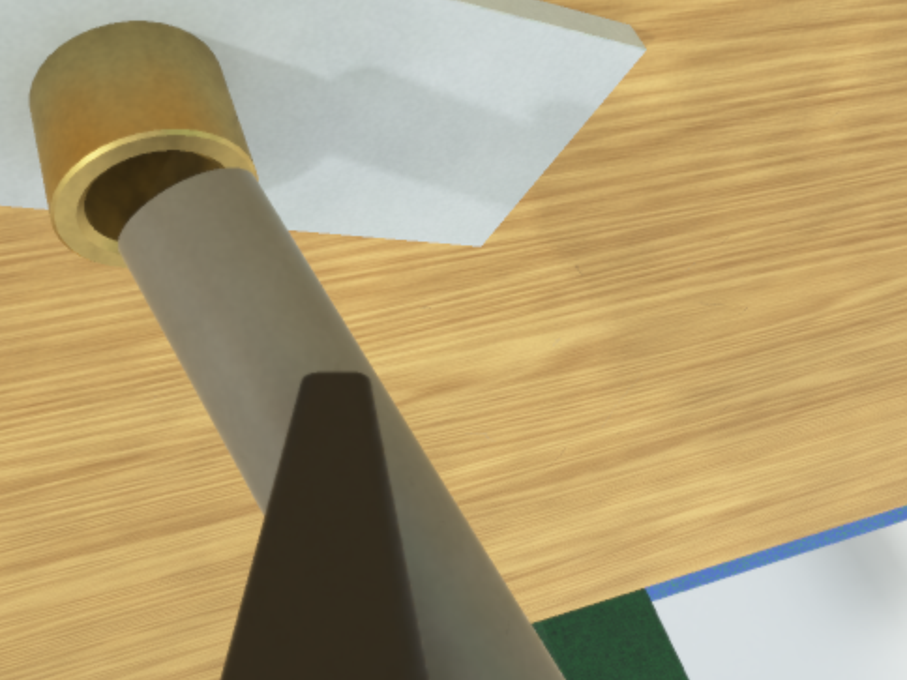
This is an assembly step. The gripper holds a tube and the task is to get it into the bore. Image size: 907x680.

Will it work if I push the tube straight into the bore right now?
No. Tilt the tube's back end 13 degrees to the left and 13 degrees nearer to the camera, pivoting on its tip. Shift the tube 2.6 mm to the left and 7.1 mm further from the camera. Then slide it straight in.
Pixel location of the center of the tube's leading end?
(189, 216)
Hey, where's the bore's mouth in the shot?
(158, 205)
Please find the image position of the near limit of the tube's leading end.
(184, 180)
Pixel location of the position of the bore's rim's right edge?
(227, 187)
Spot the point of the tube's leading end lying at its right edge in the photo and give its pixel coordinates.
(256, 182)
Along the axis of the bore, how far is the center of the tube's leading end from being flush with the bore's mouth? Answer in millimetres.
8.0 mm
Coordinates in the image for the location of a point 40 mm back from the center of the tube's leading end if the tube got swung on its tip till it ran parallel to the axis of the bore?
(307, 631)
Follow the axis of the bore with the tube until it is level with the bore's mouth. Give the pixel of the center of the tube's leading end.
(171, 154)
